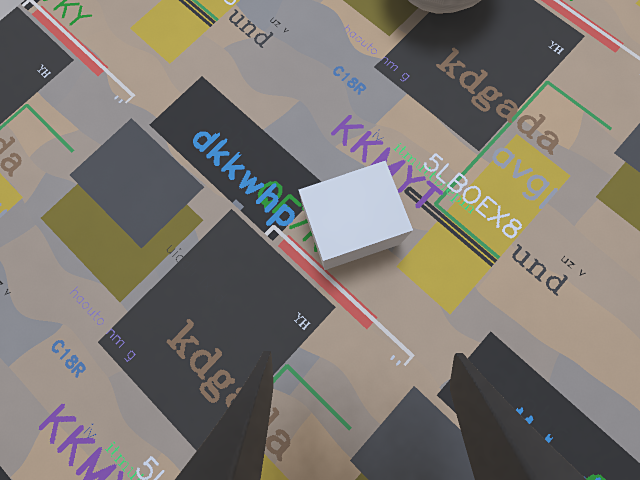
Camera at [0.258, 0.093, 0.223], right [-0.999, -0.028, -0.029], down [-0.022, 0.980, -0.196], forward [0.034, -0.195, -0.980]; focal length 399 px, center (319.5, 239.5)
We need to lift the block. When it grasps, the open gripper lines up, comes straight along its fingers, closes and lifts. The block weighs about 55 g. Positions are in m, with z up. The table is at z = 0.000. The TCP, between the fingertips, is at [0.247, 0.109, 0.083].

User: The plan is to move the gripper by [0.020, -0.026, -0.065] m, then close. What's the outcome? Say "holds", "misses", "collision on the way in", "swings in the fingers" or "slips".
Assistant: misses

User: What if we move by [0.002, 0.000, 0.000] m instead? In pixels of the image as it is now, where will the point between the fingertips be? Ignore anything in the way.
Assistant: [354, 369]

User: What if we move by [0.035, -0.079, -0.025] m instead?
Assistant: [279, 172]

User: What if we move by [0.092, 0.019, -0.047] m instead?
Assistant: [149, 393]

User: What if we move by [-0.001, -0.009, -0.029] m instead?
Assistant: [359, 337]
